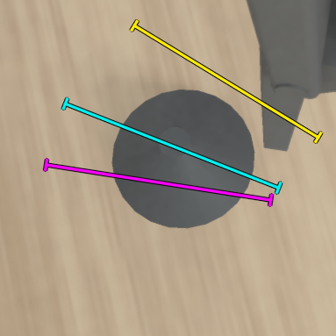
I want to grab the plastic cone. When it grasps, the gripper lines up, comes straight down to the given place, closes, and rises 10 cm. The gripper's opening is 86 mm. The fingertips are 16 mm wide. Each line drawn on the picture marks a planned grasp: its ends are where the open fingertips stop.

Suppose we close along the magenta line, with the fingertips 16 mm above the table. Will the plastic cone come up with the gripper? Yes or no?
No
